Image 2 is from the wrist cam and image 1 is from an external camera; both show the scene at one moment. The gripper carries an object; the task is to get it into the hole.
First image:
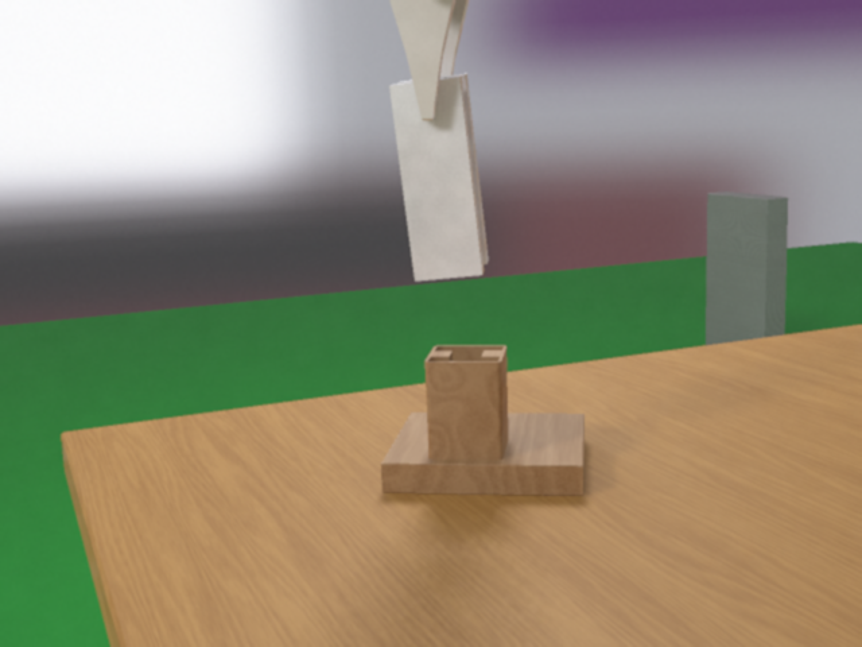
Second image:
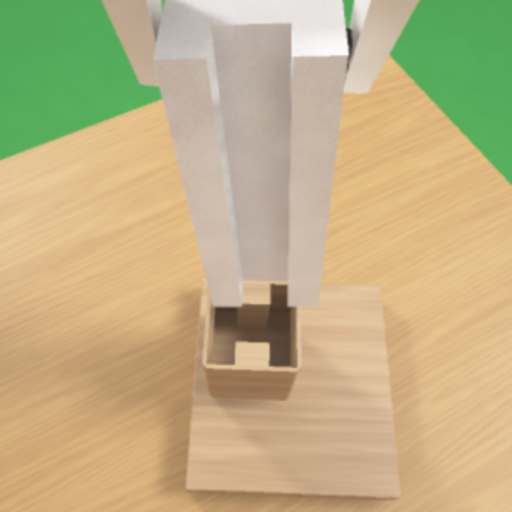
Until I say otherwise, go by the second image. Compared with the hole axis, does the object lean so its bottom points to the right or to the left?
Right
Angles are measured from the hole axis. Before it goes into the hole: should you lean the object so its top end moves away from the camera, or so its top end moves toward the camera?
toward
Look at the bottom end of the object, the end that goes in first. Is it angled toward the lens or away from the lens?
toward
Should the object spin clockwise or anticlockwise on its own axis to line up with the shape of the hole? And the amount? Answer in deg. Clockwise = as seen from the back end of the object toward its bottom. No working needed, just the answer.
0 degrees
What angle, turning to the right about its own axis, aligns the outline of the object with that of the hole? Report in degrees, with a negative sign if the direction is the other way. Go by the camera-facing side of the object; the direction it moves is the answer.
0
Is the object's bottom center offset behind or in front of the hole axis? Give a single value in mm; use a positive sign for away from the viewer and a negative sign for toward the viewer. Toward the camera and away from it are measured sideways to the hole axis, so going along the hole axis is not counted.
+7
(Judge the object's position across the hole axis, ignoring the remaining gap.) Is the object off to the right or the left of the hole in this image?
The right
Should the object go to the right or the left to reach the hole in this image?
The left
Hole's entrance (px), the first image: x=466, y=353
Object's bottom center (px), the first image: x=452, y=270
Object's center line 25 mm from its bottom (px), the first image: x=447, y=226
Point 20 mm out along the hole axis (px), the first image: x=465, y=318
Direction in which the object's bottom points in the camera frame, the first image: [0.12, 0.96, 0.25]
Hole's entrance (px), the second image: x=253, y=322
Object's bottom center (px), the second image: x=265, y=261
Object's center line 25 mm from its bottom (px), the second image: x=263, y=222
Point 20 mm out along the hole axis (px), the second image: x=254, y=305
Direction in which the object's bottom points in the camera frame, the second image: [0.06, 0.55, 0.83]
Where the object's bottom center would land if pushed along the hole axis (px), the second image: x=260, y=308
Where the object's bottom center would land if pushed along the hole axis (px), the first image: x=455, y=352
